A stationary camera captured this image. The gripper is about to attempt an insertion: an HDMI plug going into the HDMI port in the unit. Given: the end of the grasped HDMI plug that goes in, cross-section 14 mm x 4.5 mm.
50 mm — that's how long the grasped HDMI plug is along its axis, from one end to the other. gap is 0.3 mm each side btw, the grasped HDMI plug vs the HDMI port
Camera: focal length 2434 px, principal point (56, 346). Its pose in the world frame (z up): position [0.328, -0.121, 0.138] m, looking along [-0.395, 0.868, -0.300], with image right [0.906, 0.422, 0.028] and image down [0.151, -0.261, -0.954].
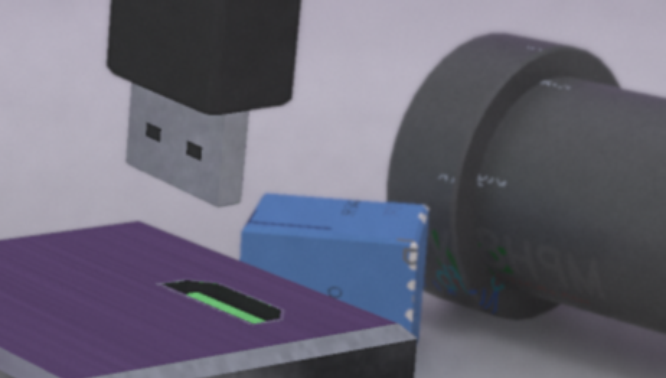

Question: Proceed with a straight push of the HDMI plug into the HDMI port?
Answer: Not yet. Tilt the HDMI plug's rear end 4° to the far side, pivoting on its tip. Move the HDMI plug 4 mm right and 1 mm to the far side. Then push it straight in.
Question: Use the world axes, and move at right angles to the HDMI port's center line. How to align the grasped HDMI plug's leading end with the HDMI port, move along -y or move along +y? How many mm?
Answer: +y, 2 mm
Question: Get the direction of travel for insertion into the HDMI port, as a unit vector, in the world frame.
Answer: [0.00, 0.00, -1.00]
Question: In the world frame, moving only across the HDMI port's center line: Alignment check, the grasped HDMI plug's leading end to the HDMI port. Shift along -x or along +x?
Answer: +x
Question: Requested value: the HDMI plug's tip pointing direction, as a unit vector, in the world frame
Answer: [-0.06, 0.06, -1.00]
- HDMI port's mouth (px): (227, 300)
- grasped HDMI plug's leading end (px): (189, 183)
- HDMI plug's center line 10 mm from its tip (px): (198, 77)
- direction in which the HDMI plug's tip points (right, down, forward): [-0.06, 0.93, 0.37]
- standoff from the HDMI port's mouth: 11 mm
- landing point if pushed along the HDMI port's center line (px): (184, 300)
